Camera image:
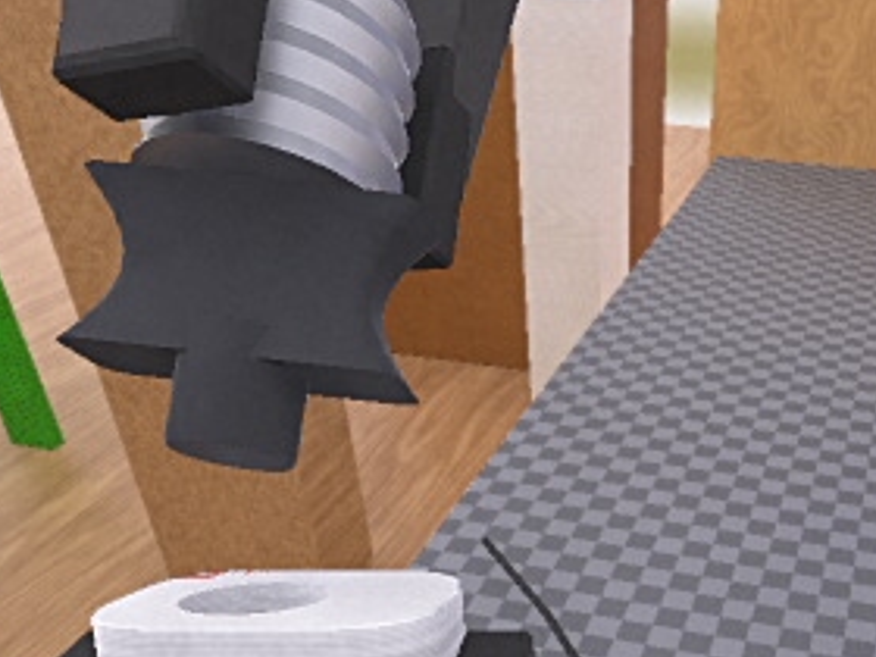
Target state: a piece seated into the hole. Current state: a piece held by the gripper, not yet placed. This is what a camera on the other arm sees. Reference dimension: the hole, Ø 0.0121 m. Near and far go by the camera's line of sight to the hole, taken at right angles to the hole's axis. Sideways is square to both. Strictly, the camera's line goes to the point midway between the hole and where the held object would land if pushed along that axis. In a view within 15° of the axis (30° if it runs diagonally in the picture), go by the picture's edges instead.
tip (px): (231, 457)
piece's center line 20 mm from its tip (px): (264, 234)
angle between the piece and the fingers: 0.0 degrees
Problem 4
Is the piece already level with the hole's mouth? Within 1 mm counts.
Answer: no
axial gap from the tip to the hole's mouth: 11 mm
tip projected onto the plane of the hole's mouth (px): (244, 585)
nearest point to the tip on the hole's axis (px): (241, 462)
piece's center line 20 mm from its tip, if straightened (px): (204, 208)
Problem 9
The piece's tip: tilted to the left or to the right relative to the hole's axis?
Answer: left
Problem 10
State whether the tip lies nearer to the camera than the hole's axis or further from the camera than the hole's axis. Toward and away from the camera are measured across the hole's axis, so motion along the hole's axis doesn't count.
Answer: further
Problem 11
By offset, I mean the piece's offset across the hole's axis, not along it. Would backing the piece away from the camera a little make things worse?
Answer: Yes
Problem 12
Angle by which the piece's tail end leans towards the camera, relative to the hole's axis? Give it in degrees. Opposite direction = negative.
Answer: -14.9
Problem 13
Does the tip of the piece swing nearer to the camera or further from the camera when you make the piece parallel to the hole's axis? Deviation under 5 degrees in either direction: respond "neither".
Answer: further
